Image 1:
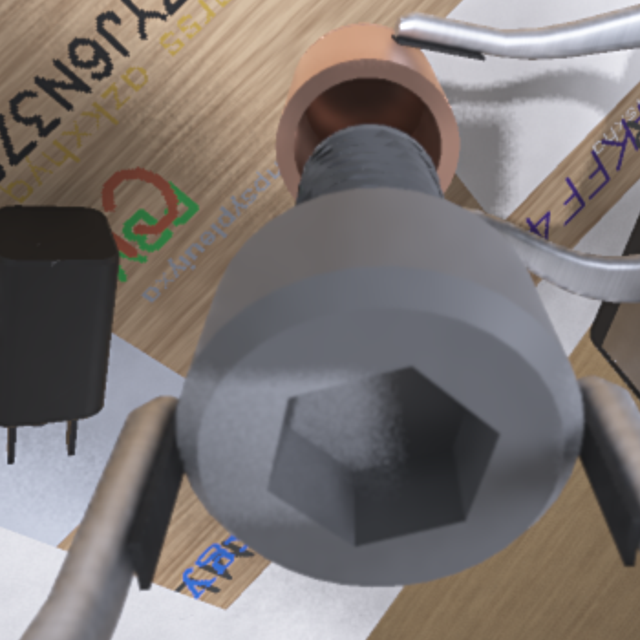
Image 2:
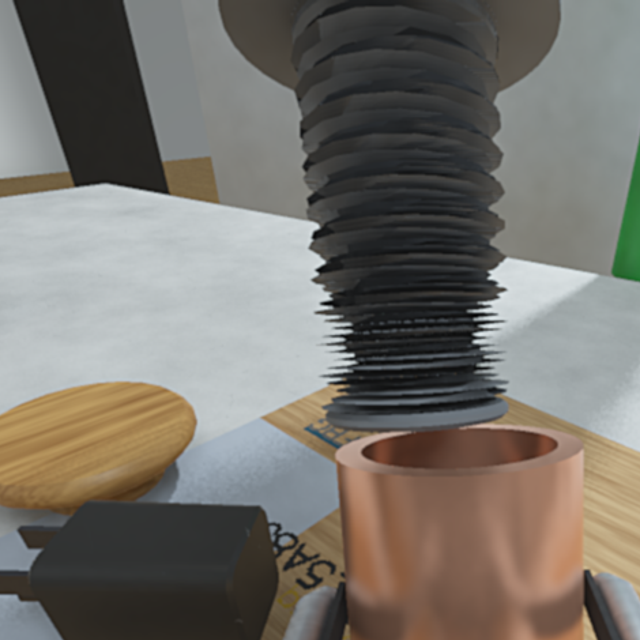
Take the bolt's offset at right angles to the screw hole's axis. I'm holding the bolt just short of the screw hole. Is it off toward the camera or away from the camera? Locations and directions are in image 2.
It's off toward the camera.

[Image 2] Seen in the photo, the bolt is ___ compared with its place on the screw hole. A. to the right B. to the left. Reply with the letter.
B
